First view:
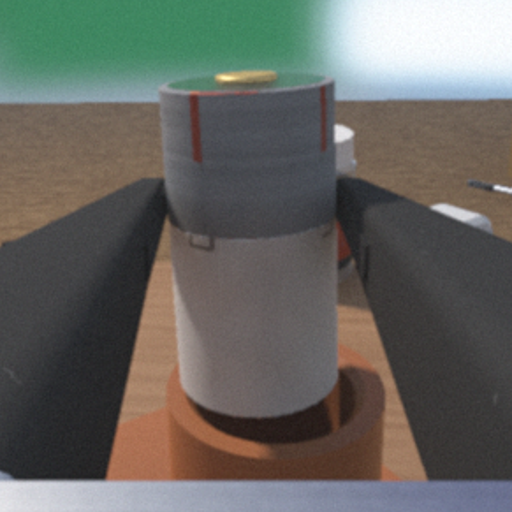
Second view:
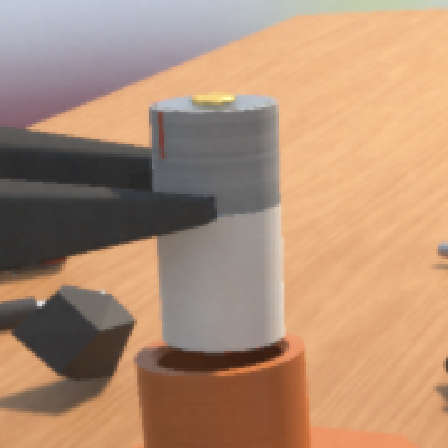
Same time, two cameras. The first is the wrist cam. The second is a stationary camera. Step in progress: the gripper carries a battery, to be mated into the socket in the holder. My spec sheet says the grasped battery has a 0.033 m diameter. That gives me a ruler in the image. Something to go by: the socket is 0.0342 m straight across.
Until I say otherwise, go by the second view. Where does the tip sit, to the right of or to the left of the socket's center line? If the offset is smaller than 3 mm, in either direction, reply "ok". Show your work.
Tip at (223, 337), socket at (219, 351)
Gap along the axis ≈ 2.9 mm
Pushed straight in, it lands at (224, 347)
Its miss has a component of 5.1 px to the right
Scale that way ≈ 3.71 px/mm
Offset = 5.1 / 3.71 = 1.4 mm
=> ok
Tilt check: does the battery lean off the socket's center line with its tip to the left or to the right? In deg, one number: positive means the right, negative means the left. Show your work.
Tip at (223, 337)
50 mm back along its center line: (215, 146)
If it were straight, that would be at (206, 147)
The difference has a component of 8.7 px to the right
At about 3.88 px/mm, that's 8.7 / 3.88 = 2.2 mm
Its back end leans asin(2.2 / 50) = 3° that way, so its tip points to the left
=> -3
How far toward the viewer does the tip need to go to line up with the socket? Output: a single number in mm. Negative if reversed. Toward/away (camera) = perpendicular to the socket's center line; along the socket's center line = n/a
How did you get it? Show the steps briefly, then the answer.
The second view: tip at (223, 337), socket at (219, 351)
The first view: tip at (258, 371), socket at (274, 384)
Let g be the gap along the axis, d the offset away from the second view's camera, and s the offset to the right in the second view
s ≈ 1.4 mm
In the second view it looks 3.6 mm out along the axis: 0.96 g + 0.27 d = 3.6
In the first view it looks -3.4 mm across the axis (right is positive): -0.93 d - 0.37 s = -3.4
Solving: g = 2.9 mm, d = 3.1 mm
=> +3.1
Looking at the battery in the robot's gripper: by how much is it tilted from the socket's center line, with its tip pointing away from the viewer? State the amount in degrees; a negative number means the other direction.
-1
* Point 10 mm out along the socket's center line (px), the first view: (274, 342)
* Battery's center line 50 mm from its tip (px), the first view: (248, 138)
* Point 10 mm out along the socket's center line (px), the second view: (216, 314)
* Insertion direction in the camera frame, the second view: [0.08, 0.90, 0.43]
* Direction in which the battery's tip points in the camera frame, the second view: [0.04, 0.91, 0.42]
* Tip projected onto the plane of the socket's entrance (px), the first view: (258, 383)
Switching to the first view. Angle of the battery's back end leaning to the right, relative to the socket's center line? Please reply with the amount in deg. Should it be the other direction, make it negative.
-2
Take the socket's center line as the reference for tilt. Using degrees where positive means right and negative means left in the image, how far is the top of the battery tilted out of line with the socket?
-2°
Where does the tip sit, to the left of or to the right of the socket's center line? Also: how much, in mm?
Left, 3.4 mm
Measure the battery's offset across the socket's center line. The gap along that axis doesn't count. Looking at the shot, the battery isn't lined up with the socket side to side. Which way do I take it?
Right
